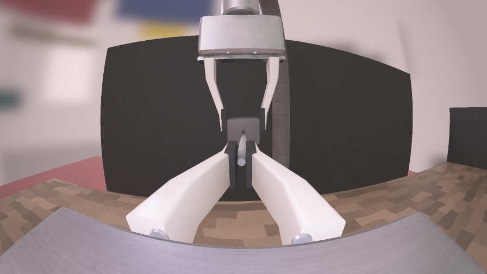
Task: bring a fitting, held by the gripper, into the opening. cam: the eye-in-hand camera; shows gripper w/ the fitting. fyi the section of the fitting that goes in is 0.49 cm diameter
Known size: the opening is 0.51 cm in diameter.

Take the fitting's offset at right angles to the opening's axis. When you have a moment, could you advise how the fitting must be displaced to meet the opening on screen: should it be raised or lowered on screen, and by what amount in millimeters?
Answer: Raised, 2.9 mm
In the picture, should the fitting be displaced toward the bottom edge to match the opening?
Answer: No
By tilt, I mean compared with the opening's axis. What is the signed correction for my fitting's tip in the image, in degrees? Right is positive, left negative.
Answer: -4°
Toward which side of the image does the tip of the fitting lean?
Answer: Right
